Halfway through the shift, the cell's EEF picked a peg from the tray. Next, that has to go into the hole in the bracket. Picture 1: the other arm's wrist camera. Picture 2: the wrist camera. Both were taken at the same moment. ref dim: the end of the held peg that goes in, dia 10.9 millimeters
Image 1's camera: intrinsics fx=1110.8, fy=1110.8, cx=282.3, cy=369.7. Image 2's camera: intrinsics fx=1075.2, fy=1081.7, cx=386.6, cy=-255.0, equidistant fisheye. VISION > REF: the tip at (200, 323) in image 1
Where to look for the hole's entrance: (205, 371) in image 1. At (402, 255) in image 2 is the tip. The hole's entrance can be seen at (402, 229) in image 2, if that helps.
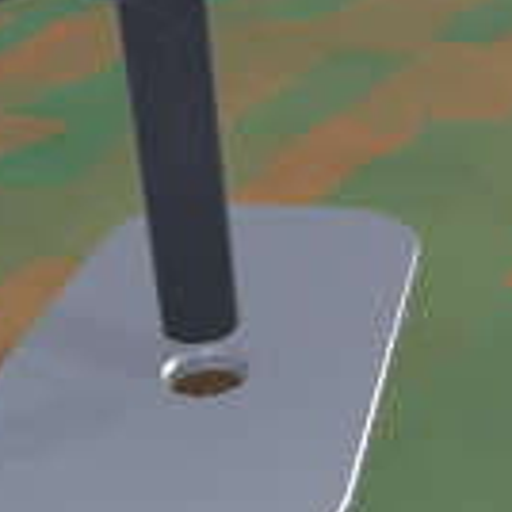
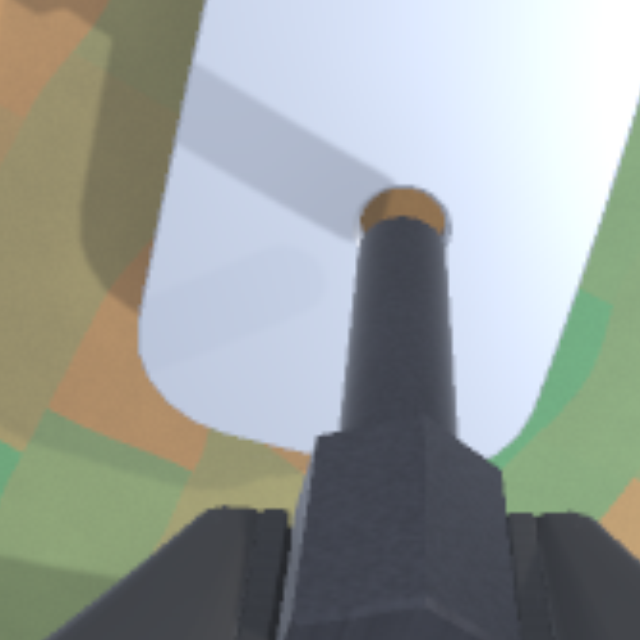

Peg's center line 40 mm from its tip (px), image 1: (165, 33)
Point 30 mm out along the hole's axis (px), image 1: (181, 173)
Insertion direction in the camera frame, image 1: [0.07, 0.84, 0.53]
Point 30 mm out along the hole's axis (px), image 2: (399, 350)
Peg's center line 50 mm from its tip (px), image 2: (396, 519)
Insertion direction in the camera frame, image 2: [0.02, -0.01, 1.00]
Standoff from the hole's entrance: 7.8 mm
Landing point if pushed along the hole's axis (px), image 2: (402, 228)
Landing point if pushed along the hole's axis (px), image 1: (206, 371)
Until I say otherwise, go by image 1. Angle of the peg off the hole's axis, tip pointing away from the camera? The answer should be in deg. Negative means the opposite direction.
0
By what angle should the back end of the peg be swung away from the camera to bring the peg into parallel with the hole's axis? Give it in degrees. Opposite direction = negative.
0
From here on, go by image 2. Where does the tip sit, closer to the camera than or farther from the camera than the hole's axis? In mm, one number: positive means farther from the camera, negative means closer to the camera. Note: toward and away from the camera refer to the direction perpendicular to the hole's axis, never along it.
-0.1
